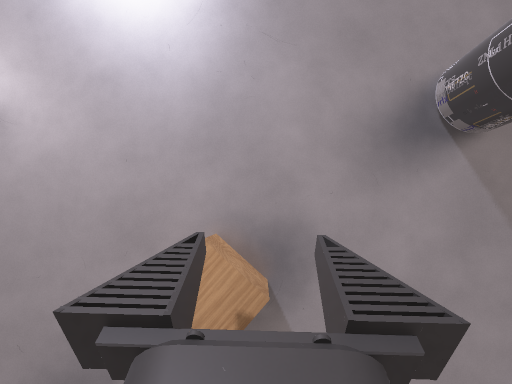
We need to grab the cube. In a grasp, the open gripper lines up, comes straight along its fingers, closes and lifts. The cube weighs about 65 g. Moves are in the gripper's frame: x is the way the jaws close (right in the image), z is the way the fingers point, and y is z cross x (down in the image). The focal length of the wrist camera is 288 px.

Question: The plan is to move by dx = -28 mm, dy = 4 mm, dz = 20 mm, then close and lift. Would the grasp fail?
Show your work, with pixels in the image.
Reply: Open fingertips: [158, 221] and [254, 223]
Their height above the table: 53 mm
Way in: clear.
Between the pads: nothing. They close 5 mm to the side of it.
Answer: Yes

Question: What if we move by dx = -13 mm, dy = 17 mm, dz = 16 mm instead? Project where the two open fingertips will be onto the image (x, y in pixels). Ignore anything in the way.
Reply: [188, 246] and [282, 248]

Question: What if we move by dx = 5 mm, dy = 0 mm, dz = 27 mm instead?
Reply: [224, 209] and [318, 211]
